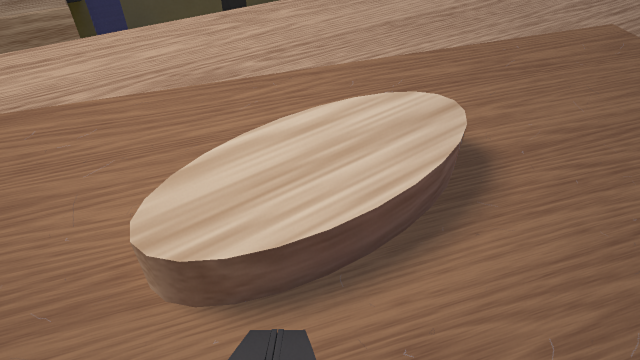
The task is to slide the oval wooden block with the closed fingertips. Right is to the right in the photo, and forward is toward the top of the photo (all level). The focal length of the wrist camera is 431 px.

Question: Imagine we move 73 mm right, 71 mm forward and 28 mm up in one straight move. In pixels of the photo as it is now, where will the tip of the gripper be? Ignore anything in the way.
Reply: (479, 128)

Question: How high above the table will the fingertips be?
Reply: 50 mm

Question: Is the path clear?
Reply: Yes

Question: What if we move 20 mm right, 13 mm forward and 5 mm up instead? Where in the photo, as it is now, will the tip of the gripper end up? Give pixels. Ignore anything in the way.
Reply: (341, 291)

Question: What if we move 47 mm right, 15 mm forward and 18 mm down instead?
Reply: (414, 322)
